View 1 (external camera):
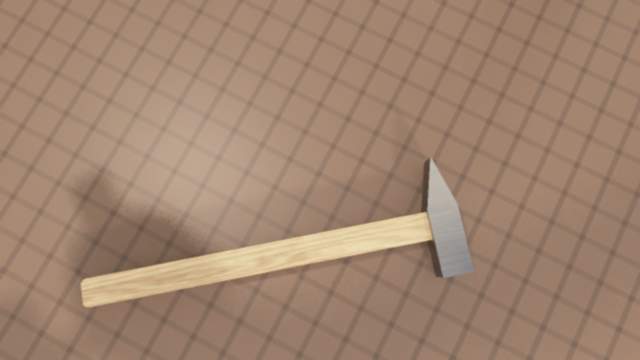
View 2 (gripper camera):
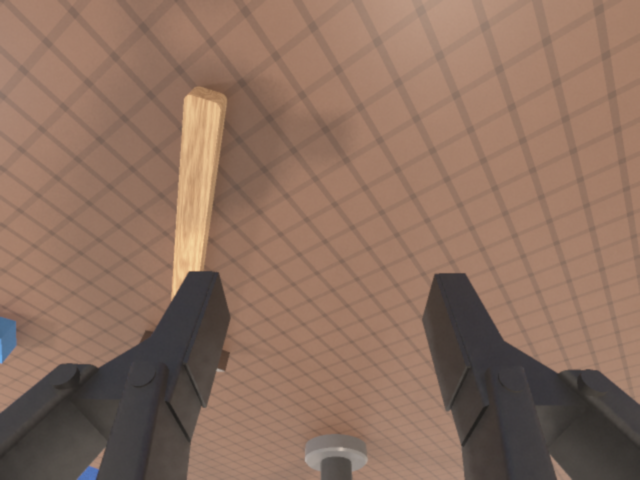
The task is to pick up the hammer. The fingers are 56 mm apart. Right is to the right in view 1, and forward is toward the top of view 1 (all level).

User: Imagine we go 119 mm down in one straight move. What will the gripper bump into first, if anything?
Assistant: Nothing
